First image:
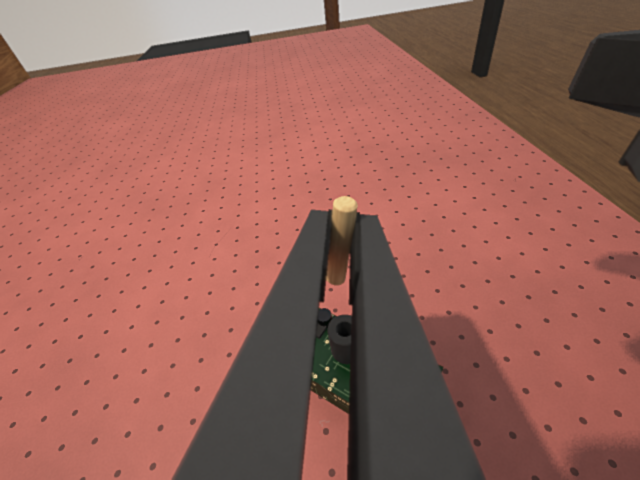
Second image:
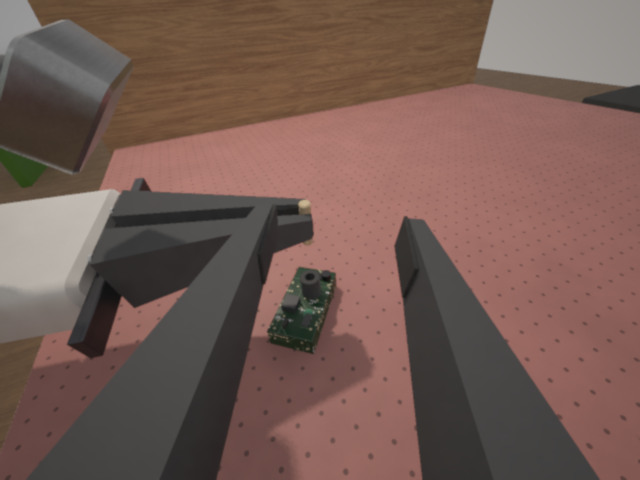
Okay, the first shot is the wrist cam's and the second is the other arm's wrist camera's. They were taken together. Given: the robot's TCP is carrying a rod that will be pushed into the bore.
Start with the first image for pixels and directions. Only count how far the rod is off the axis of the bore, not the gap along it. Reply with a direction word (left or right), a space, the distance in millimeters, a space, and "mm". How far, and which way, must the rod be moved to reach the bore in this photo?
right 1.2 mm
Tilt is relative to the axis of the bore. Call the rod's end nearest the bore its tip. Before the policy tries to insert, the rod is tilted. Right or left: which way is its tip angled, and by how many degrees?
Left, 9.1 degrees
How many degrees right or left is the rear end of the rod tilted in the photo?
9.1° right.
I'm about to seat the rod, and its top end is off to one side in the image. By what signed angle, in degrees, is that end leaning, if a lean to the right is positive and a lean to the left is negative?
9.1°
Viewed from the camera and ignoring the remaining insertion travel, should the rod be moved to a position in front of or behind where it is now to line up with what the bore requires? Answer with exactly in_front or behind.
in_front
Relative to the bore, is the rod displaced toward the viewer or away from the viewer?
Away from the viewer
